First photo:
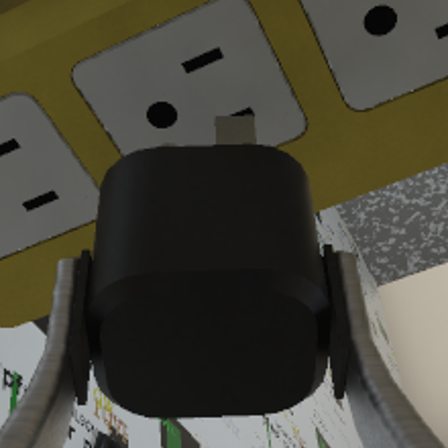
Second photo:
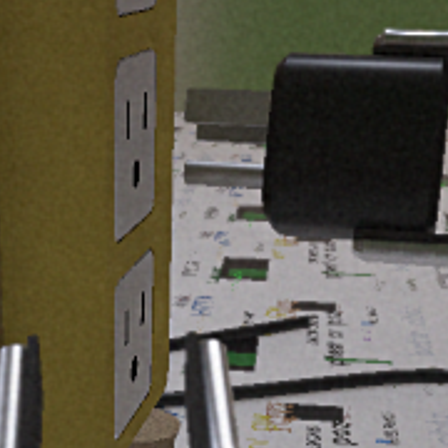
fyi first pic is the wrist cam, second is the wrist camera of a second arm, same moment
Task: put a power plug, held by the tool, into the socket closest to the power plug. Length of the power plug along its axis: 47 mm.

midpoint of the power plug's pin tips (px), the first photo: (204, 152)
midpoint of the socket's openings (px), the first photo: (192, 102)
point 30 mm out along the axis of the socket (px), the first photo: (193, 210)
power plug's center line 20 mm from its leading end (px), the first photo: (206, 227)
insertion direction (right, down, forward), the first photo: [-0.03, -0.68, 0.73]
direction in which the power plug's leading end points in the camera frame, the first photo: [-0.03, -0.68, 0.73]
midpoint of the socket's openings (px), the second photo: (136, 142)
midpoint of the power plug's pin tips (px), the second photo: (188, 141)
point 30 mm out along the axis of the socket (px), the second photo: (295, 151)
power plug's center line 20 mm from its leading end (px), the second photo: (293, 147)
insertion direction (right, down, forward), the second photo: [-0.97, -0.10, 0.24]
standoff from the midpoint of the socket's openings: 0.9 cm
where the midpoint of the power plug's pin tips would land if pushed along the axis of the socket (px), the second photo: (142, 139)
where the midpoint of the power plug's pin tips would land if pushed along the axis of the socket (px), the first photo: (203, 122)
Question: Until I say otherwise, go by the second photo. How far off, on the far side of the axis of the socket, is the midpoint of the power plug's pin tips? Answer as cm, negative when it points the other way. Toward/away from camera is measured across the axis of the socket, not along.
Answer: 0.4
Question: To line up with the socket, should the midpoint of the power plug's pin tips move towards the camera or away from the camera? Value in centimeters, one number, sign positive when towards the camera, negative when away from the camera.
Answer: 0.4
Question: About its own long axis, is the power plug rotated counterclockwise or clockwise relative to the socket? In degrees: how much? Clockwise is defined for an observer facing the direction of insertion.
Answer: 24° clockwise
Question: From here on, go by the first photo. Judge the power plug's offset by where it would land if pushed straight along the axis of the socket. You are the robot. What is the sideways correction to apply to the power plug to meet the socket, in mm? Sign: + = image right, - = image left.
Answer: -2 mm
